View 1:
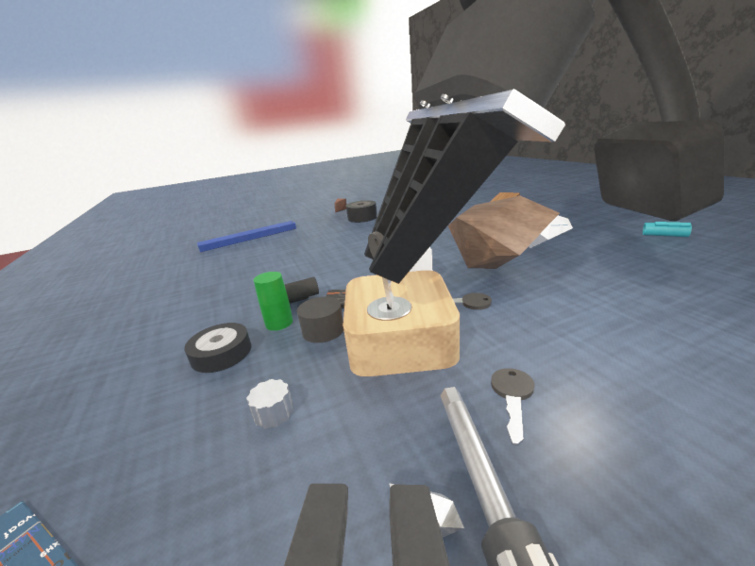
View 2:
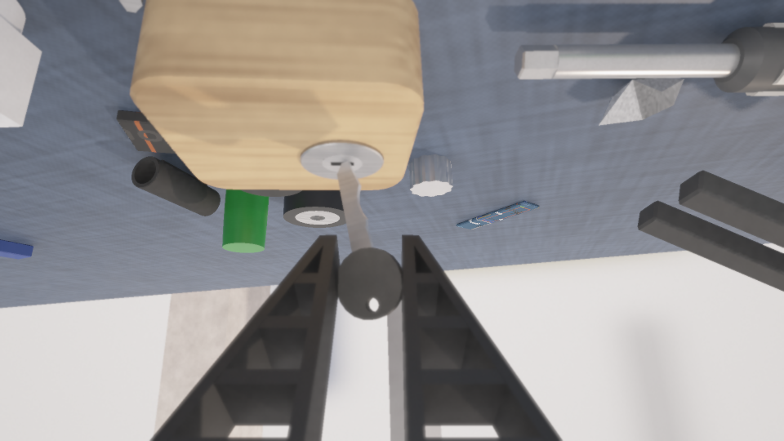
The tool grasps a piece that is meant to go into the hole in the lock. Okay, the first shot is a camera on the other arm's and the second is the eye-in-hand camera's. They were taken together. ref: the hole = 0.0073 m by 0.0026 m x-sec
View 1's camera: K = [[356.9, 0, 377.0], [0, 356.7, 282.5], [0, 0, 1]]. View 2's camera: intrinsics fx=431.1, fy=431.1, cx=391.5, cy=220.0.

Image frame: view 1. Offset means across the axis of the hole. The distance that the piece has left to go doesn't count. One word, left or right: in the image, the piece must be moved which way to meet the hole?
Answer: left
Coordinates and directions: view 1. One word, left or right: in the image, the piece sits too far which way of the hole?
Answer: right
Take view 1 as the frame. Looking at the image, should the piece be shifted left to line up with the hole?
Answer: Yes
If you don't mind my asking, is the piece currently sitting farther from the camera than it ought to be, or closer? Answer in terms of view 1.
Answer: closer
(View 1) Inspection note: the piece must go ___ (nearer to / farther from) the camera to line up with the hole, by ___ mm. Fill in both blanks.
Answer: Farther from, 1.1 mm
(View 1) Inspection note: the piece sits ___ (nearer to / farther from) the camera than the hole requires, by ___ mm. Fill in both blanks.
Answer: Nearer to, 1.1 mm
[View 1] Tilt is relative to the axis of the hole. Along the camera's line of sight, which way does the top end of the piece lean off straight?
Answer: Toward the camera
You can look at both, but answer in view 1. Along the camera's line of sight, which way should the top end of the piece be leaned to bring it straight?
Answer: Away from the camera
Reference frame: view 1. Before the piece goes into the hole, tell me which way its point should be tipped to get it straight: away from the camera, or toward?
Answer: Toward
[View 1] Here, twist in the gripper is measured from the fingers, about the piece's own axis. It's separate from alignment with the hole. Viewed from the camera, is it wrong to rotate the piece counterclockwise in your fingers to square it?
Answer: Yes
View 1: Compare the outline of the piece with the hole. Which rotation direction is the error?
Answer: Counterclockwise
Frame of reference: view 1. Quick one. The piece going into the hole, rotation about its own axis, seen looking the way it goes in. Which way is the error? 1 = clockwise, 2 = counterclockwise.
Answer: 2
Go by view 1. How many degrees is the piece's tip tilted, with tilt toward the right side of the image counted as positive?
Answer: 5°
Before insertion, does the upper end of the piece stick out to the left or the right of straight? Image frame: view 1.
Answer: left
